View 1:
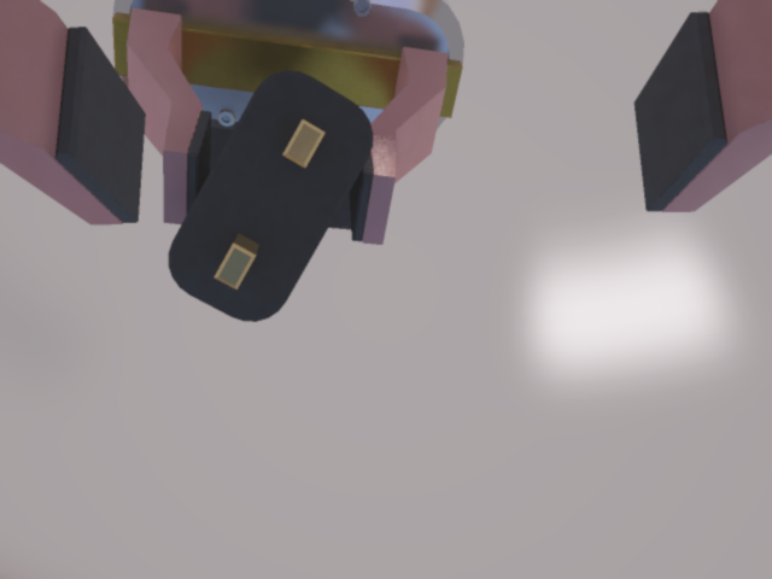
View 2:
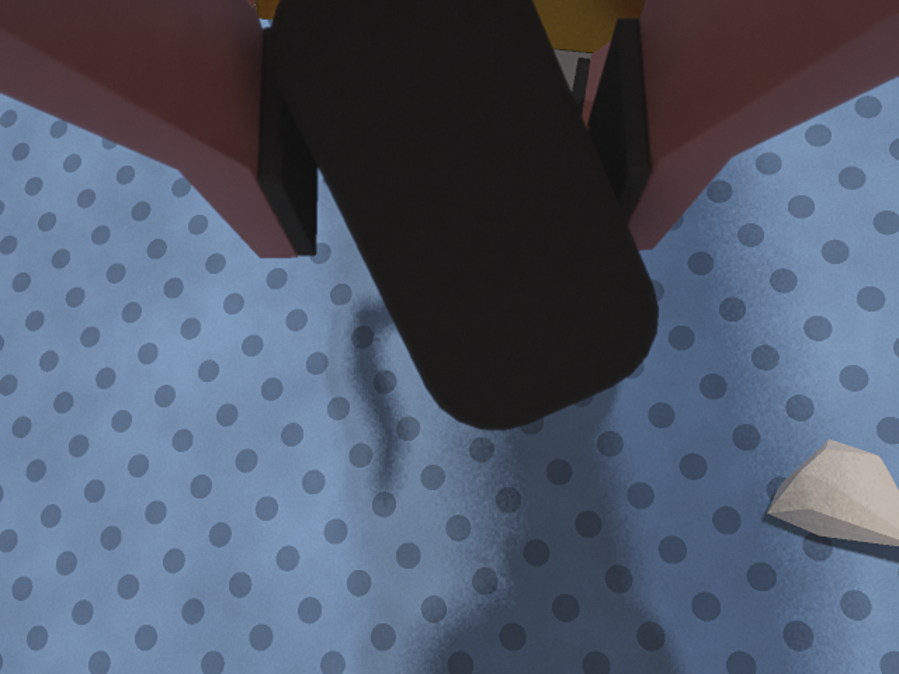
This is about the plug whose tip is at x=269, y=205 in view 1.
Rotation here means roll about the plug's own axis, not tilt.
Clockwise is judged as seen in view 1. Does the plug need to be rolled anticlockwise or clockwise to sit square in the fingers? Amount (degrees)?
23.7° anticlockwise
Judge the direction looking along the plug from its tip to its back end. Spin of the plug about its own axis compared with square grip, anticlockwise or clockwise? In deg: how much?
23.7° clockwise
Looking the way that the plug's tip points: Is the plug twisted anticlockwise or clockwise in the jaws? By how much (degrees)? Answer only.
23.7° anticlockwise
